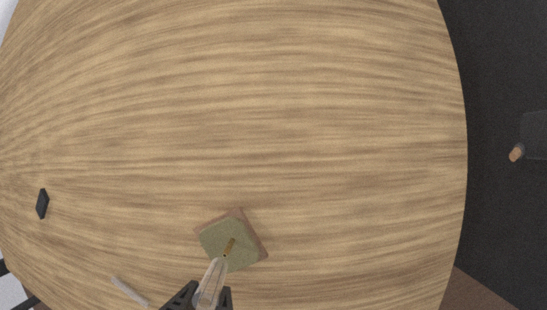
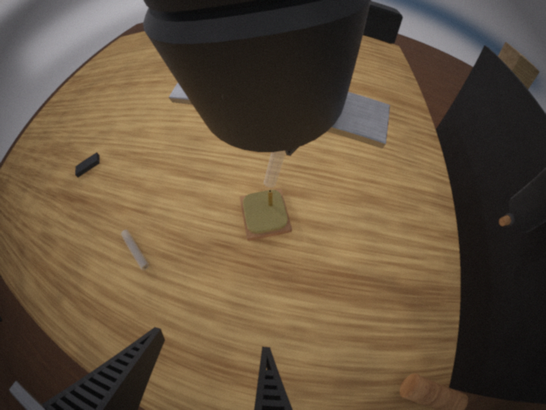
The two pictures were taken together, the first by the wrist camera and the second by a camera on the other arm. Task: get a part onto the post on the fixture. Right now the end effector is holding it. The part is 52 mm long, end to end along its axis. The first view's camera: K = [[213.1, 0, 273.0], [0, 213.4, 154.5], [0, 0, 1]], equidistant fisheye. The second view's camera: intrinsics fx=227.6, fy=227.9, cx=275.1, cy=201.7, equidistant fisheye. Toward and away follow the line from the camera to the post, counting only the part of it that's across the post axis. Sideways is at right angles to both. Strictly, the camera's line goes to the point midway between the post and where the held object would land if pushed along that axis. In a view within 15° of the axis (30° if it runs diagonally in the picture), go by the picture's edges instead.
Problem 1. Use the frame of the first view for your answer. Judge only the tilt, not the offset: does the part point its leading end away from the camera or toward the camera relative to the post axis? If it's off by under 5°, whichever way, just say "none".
Away

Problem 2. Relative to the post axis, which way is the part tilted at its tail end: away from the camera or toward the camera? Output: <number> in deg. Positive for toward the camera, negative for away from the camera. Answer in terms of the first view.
16

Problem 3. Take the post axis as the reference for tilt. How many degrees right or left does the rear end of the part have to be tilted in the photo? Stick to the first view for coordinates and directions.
2° left.

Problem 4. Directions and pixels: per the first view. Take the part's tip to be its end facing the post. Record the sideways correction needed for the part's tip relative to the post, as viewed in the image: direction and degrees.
Right, 2°

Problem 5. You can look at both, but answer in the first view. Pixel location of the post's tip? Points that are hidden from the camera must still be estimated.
(224, 255)

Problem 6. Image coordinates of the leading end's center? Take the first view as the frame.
(219, 264)

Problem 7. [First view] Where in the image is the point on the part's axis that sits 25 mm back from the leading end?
(214, 279)

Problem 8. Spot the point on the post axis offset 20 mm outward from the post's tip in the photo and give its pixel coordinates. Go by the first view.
(216, 271)

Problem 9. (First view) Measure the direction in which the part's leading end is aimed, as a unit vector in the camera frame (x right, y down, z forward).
[-0.13, 0.21, 0.97]

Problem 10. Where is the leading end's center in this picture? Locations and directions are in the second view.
(269, 183)

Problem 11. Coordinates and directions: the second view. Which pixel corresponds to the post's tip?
(270, 191)

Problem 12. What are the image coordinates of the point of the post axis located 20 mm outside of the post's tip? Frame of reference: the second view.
(269, 178)

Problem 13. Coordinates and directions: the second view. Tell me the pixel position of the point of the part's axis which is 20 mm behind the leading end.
(274, 166)

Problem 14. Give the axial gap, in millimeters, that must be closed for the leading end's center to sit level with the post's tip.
13 mm

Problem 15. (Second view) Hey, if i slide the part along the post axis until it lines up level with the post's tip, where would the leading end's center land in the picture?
(269, 191)

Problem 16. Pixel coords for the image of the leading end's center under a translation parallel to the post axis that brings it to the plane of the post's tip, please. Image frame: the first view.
(224, 255)

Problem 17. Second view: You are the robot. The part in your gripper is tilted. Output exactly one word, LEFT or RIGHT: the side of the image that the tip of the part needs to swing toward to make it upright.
RIGHT
